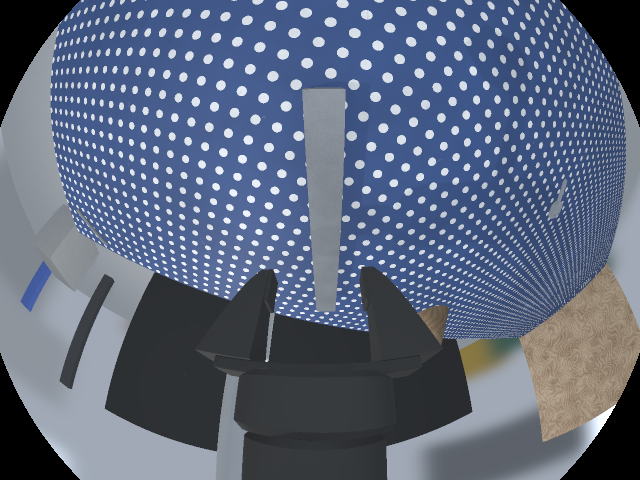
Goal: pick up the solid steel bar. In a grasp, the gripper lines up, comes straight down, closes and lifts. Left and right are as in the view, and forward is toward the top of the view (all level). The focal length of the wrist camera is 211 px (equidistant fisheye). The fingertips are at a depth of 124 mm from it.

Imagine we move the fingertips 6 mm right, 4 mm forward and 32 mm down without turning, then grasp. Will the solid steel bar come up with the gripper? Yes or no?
Yes

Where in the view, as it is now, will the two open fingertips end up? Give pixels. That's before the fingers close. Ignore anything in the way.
[290, 235] and [363, 232]

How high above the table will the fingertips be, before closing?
9 mm

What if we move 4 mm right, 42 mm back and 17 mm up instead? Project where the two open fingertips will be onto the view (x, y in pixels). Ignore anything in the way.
[287, 328] and [359, 327]

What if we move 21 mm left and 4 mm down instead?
[245, 269] and [325, 268]

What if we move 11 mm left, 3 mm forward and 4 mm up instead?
[255, 277] and [342, 276]

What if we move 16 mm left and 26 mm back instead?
[259, 297] and [331, 296]

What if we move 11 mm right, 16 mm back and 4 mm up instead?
[295, 295] and [374, 292]

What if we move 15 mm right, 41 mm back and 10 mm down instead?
[304, 297] and [369, 295]
